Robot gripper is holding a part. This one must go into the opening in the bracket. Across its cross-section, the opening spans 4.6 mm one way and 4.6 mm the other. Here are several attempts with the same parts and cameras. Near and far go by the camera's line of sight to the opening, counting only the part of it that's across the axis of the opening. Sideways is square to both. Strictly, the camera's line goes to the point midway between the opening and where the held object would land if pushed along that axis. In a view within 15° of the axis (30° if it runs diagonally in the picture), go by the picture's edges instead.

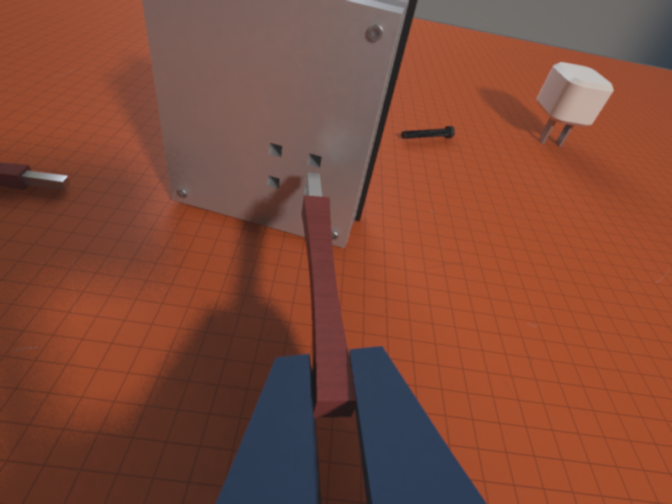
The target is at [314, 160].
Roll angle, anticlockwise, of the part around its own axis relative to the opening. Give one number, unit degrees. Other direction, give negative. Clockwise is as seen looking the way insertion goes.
0

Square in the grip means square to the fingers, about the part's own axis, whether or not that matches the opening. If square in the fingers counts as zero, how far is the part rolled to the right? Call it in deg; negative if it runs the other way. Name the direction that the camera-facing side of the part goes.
12

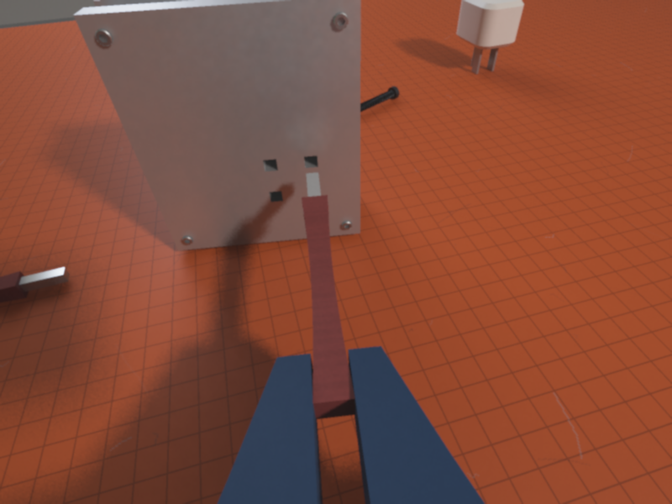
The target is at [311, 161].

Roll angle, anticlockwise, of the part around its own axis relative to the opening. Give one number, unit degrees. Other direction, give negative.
0

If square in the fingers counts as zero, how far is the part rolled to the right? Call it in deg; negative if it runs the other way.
0

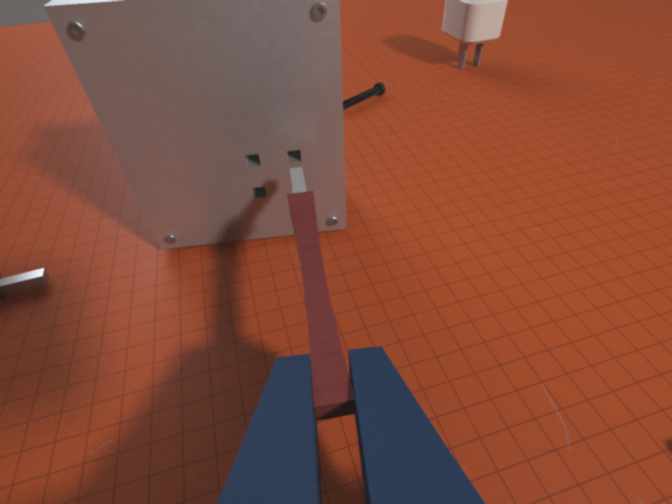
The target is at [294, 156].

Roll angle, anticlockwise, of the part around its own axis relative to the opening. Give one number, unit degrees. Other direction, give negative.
0

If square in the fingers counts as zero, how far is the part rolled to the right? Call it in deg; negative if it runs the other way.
0

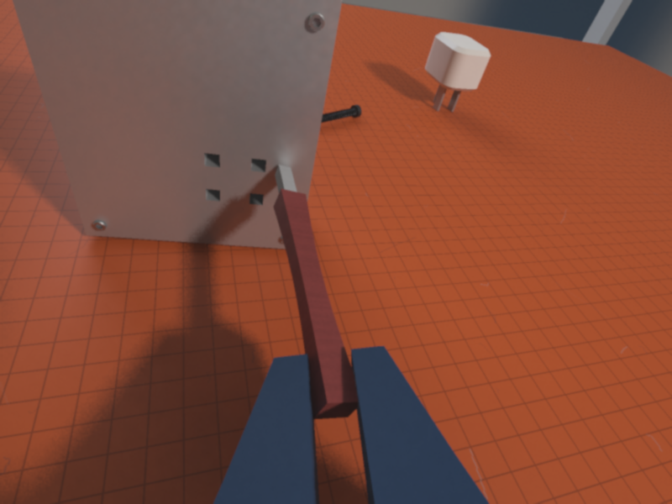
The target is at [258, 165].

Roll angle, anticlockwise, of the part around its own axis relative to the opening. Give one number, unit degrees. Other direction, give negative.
-14

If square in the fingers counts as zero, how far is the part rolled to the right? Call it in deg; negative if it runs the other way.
27

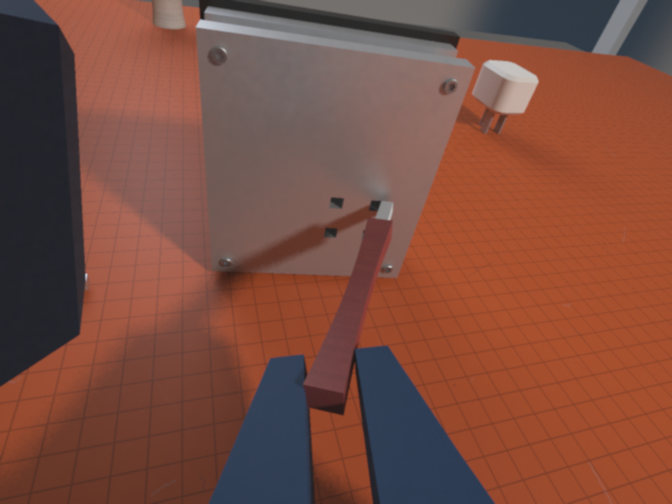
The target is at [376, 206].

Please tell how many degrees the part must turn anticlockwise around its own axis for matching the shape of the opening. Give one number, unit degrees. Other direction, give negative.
-10

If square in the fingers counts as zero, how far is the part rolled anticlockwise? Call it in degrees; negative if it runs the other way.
-3

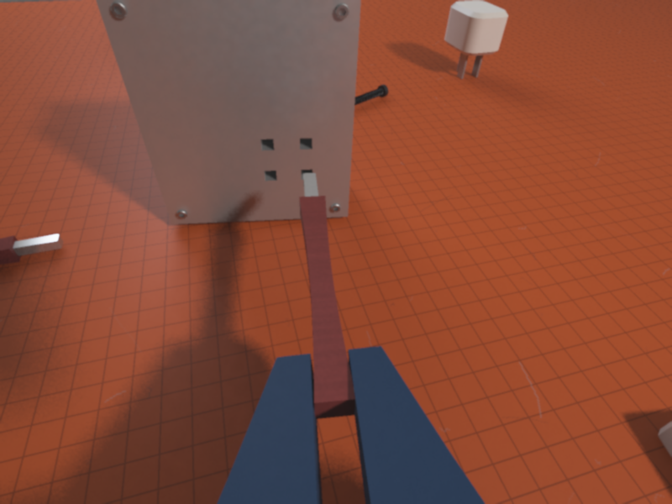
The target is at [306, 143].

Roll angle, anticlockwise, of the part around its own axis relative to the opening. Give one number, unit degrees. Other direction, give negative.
0

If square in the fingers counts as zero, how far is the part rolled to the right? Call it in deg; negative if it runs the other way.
4
